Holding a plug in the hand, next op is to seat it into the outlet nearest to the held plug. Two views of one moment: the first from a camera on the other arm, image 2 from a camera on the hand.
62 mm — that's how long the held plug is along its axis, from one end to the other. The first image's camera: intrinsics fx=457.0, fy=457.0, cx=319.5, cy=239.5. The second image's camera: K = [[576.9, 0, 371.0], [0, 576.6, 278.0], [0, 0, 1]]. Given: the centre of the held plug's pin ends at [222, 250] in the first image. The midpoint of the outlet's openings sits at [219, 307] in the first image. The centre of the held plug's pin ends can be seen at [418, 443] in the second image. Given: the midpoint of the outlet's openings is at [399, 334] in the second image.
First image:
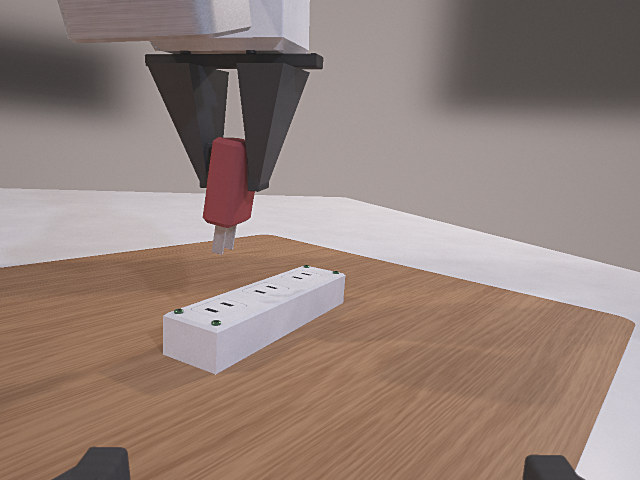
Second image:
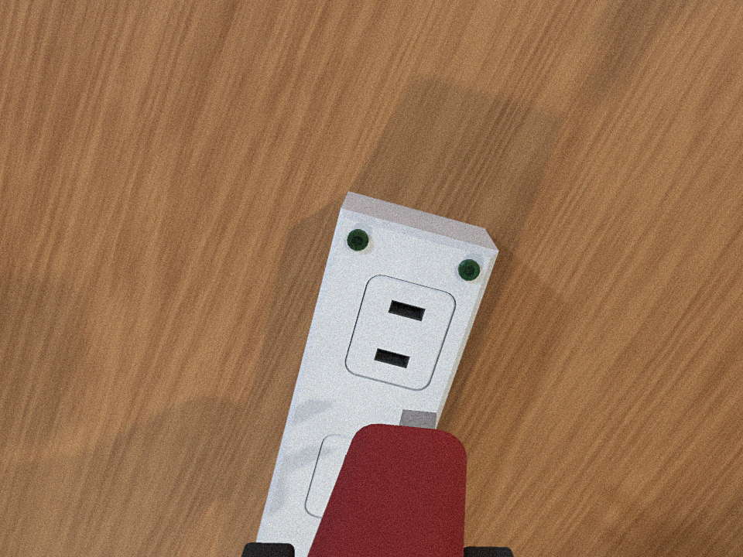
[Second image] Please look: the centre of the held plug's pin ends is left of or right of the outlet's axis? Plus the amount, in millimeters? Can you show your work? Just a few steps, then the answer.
Leading end at [418, 443], outlet at [399, 334]
Gap along the axis ≈ 29.8 mm
Pushed straight in, it lands at [413, 370]
Its miss has a component of 13.2 px right
Scale that way ≈ 4.22 px/mm
Offset = 13.2 / 4.22 = 3.1 mm
Answer: right, 3.1 mm

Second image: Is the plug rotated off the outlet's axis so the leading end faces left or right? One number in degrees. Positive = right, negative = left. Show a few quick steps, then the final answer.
Leading end at [418, 443]
20 mm back along its center line: [405, 512]
If it were straight, that would be at [423, 517]
The difference has a component of 17.3 px left
At about 6.34 px/mm, that's 17.3 / 6.34 = 2.7 mm
Its tail end leans asin(2.7 / 20) = 8° that way, so its leading end points right
Answer: 8

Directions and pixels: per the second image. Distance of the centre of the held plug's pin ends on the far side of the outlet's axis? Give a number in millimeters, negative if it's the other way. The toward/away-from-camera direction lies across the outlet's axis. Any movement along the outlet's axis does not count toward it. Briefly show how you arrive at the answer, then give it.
The second image: leading end at [418, 443], outlet at [399, 334]
The first image: leading end at [222, 250], outlet at [219, 307]
Let g be the gap along the axis, d the offset away from the second image's camera, and s the offset to the right in the second image
s ≈ 3.1 mm
In the second image it looks 20.6 mm out along the axis: 0.41 g + 0.91 d - 0.03 s = 20.6
In the first image it looks 31.4 mm out along the axis: 0.94 g + 0.31 d + 0.13 s = 31.4
Solving: g = 29.9 mm, d = 9.3 mm
Answer: 9.3

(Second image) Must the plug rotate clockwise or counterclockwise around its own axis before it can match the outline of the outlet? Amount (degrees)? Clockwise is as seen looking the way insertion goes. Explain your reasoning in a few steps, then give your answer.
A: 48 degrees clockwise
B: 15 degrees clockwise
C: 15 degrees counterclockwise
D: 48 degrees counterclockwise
Across its leading end, its midline runs from [402, 441] to [435, 444]
Matched to the outlet, that would run from [402, 437] to [434, 448]
So it's rolled about 15° counterclockwise
Answer: B

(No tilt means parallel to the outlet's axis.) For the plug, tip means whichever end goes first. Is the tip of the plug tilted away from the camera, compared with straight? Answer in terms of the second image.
Yes
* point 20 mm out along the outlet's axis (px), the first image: [220, 272]
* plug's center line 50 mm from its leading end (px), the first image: [235, 162]
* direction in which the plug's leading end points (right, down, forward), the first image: [-0.19, 0.95, 0.25]
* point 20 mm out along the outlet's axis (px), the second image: [399, 375]
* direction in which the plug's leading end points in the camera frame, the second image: [0.18, -0.28, 0.94]
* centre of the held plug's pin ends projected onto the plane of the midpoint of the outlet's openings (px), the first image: [220, 301]
